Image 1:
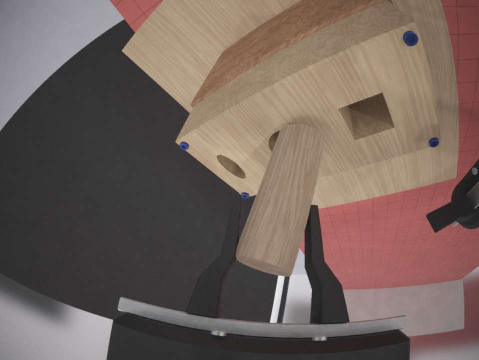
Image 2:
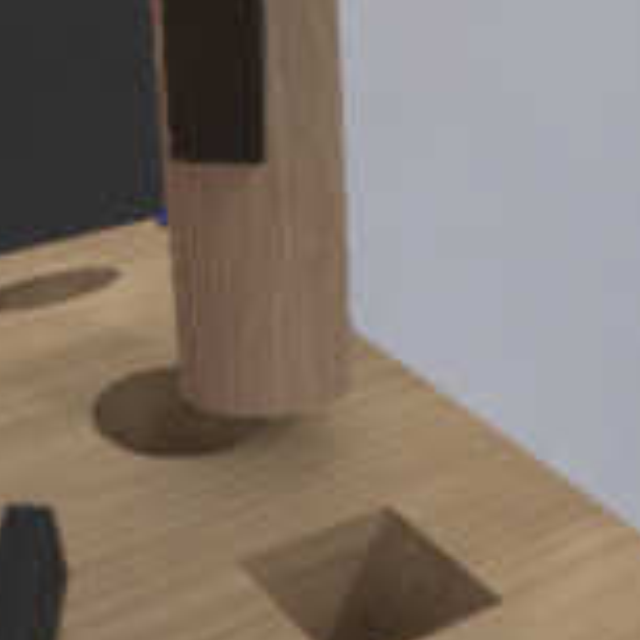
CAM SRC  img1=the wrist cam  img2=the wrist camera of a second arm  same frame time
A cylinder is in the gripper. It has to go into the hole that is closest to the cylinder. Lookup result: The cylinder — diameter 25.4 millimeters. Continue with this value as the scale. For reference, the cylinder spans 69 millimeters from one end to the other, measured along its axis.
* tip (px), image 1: (301, 141)
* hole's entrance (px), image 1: (290, 145)
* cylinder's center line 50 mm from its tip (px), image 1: (276, 225)
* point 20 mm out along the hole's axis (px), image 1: (287, 171)
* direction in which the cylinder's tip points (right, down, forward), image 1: [0.35, -0.82, 0.45]
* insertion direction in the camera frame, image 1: [0.21, -0.81, 0.55]
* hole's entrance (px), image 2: (179, 410)
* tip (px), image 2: (266, 383)
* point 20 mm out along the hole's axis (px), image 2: (176, 294)
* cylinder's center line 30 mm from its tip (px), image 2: (255, 185)
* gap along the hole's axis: 9 mm
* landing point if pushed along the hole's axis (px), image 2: (265, 432)
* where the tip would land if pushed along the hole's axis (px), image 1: (301, 130)

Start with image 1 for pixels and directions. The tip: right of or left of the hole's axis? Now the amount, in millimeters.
right, 6 mm

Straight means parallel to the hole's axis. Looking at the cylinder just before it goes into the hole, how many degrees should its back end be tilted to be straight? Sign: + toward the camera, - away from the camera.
+3.8°

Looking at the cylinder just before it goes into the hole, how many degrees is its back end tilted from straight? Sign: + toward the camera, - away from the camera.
-3.8°

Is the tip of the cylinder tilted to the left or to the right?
The tip is tilted to the right.

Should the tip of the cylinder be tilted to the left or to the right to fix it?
The tip should be tilted to the left.

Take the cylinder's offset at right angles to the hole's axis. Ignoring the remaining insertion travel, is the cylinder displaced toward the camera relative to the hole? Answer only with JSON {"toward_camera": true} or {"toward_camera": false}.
{"toward_camera": true}
